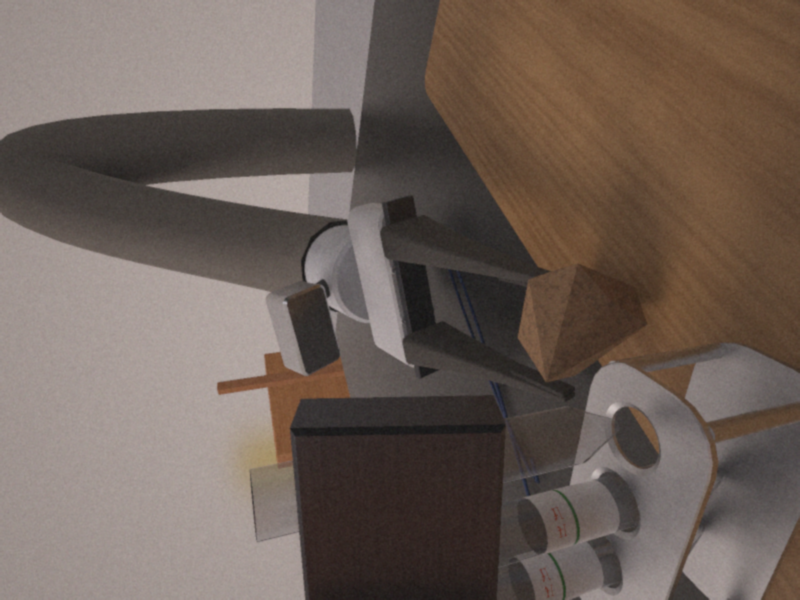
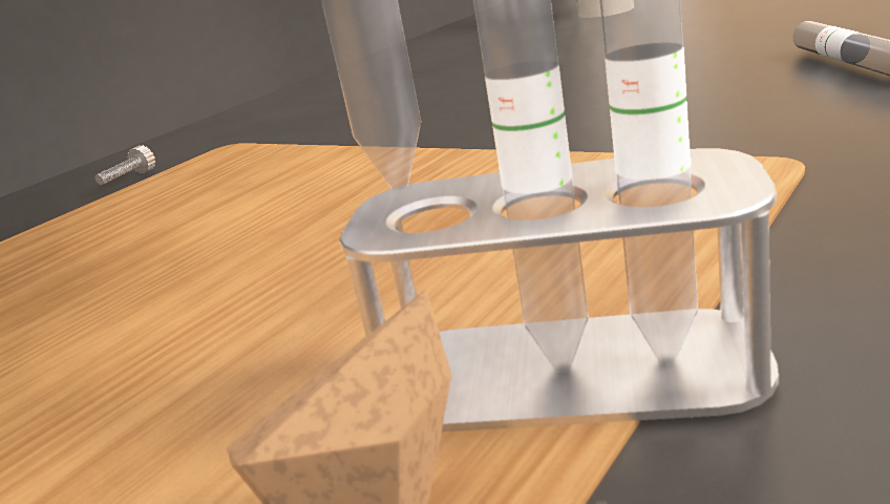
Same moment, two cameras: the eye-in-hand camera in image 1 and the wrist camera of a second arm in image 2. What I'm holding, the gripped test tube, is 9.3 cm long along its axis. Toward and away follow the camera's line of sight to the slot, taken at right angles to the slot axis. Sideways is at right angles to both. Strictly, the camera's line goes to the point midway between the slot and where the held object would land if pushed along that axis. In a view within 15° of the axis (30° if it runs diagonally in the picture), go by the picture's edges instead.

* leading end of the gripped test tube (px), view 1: [614, 425]
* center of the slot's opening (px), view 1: [630, 438]
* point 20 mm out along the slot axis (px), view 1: [569, 452]
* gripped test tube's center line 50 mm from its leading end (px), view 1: [441, 463]
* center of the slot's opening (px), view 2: [431, 213]
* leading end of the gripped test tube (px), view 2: [399, 187]
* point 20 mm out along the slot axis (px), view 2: [413, 124]
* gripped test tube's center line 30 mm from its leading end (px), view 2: [369, 47]
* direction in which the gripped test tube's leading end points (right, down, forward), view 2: [0.18, 0.90, 0.40]
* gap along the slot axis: 7 mm
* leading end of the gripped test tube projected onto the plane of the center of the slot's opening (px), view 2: [405, 216]
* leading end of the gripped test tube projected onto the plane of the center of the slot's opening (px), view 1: [635, 420]

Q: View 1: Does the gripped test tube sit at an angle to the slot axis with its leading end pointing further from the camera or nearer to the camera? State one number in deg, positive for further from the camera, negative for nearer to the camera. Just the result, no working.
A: 0

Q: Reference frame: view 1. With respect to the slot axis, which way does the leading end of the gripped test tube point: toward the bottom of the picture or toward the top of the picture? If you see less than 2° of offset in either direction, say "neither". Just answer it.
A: neither

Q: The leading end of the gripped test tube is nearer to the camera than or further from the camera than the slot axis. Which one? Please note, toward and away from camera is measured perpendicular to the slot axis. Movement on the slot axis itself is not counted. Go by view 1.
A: nearer
